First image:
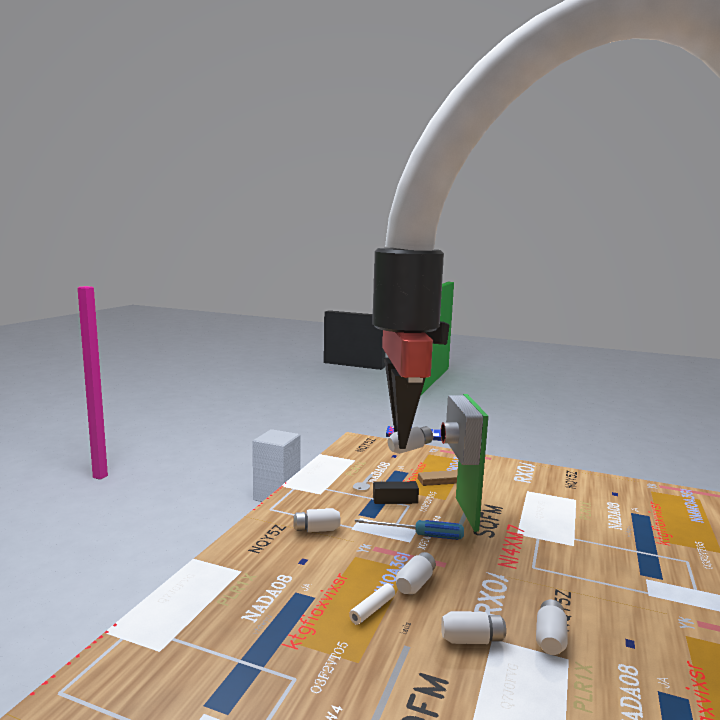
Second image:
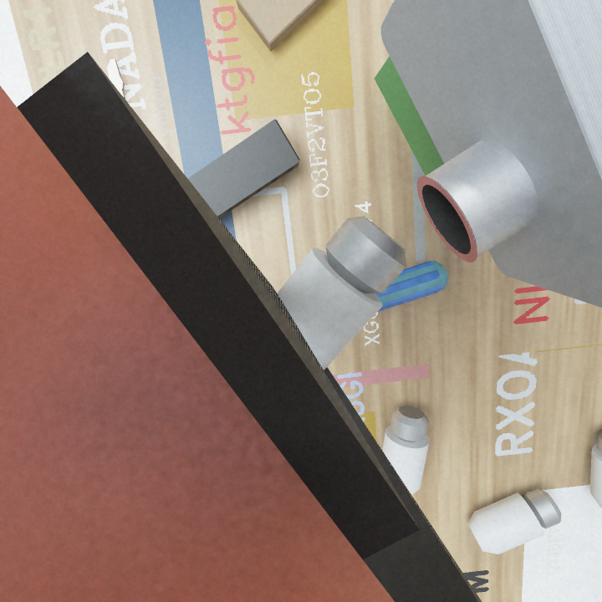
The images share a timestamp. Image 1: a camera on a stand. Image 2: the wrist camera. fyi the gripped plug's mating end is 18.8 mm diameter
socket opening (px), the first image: (443, 432)
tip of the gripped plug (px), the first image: (430, 433)
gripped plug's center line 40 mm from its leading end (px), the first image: (397, 442)
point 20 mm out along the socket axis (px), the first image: (424, 433)
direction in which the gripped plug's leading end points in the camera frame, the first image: [0.90, -0.19, 0.39]
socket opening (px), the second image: (445, 220)
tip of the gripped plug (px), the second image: (384, 233)
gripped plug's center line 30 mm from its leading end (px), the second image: (309, 321)
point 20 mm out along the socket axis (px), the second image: (372, 265)
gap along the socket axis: 13.2 mm
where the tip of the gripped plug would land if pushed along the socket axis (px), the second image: (432, 202)
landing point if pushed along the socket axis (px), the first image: (442, 433)

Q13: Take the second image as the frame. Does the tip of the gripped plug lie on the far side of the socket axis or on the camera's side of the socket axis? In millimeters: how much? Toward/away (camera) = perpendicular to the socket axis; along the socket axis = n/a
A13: far side, 1.6 mm

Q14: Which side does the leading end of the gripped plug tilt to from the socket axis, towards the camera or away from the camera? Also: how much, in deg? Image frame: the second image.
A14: towards, 12°

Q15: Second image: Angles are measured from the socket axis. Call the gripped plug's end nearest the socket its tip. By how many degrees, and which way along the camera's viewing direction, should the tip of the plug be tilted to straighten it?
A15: 12° away from the camera

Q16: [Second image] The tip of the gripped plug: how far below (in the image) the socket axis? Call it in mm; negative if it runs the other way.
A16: -5.2

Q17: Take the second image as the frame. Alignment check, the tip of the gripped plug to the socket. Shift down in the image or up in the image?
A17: down

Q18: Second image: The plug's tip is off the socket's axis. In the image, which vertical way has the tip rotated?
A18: Up

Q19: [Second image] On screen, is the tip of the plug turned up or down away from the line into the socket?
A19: up

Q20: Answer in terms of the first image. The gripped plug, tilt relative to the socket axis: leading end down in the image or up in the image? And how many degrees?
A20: up, 13°

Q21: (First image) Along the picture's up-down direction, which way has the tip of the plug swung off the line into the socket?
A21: Upward
